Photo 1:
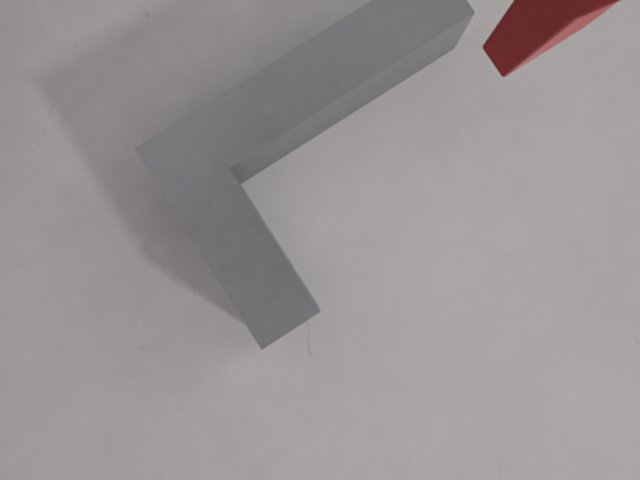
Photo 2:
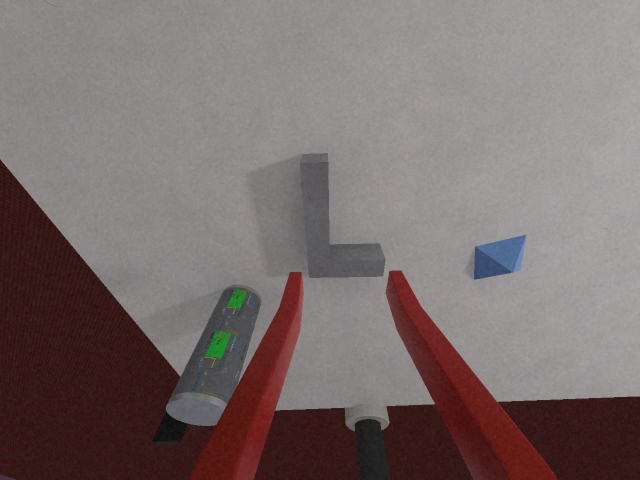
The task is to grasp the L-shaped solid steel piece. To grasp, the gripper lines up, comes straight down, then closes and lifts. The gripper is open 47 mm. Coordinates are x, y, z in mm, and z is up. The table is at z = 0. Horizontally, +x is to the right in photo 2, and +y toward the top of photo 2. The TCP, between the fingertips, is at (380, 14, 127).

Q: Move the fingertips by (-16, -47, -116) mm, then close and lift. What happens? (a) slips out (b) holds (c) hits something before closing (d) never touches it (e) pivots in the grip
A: b

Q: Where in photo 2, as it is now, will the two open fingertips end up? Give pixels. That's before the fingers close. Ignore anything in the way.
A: (298, 241) and (341, 240)

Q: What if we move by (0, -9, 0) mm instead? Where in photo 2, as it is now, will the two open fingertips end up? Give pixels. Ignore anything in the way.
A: (303, 295) and (384, 294)

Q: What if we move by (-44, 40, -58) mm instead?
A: (242, 180) and (311, 178)

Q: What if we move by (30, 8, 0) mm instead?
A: (357, 274) and (445, 272)

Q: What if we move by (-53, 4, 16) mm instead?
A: (192, 299) and (286, 298)

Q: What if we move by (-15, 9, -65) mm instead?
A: (289, 215) and (350, 214)

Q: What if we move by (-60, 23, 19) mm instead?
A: (162, 273) and (267, 271)

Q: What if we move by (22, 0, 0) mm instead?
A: (342, 284) and (427, 283)

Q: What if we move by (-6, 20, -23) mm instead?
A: (294, 231) and (373, 230)
